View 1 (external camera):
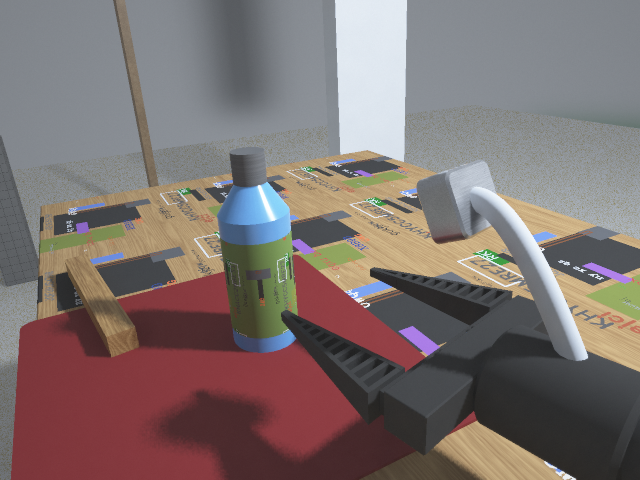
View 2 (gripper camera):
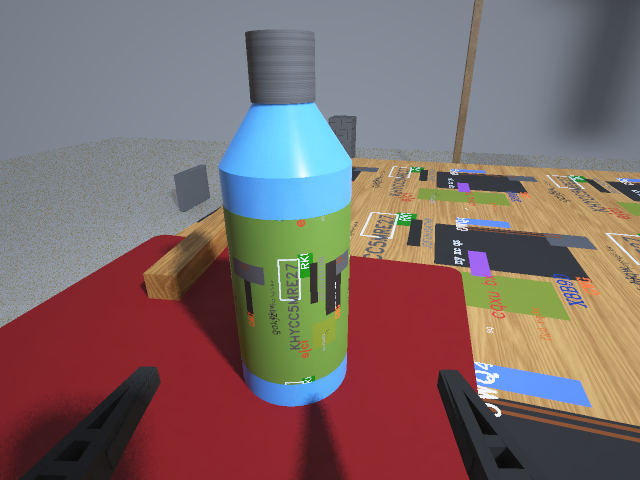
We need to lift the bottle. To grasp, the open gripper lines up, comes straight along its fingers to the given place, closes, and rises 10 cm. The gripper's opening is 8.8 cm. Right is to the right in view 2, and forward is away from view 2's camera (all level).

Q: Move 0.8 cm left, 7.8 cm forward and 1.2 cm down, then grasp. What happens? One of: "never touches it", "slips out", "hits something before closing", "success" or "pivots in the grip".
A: success
